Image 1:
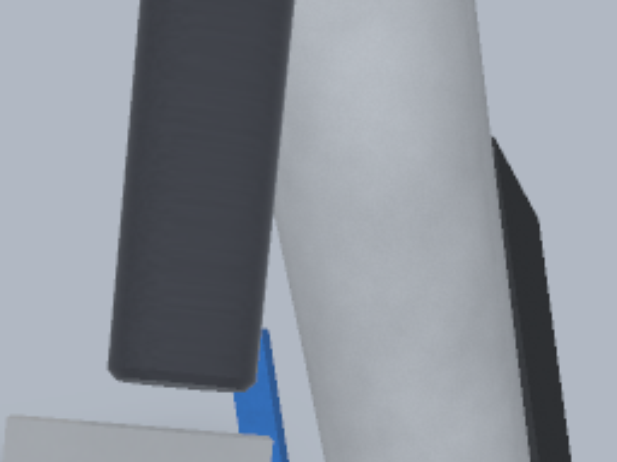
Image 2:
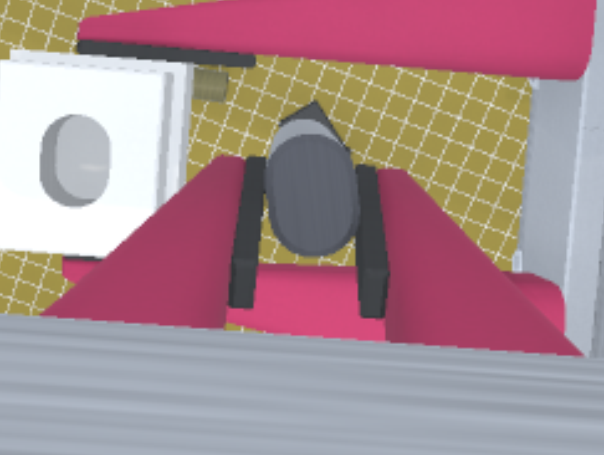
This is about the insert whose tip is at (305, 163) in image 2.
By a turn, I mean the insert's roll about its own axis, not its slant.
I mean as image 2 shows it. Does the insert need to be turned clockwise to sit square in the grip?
Yes
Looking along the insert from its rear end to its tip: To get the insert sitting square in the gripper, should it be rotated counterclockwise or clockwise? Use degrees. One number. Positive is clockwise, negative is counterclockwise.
11
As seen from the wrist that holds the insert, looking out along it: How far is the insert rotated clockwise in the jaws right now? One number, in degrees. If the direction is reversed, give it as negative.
-11
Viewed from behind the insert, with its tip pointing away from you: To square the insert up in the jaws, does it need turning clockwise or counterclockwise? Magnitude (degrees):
11° clockwise
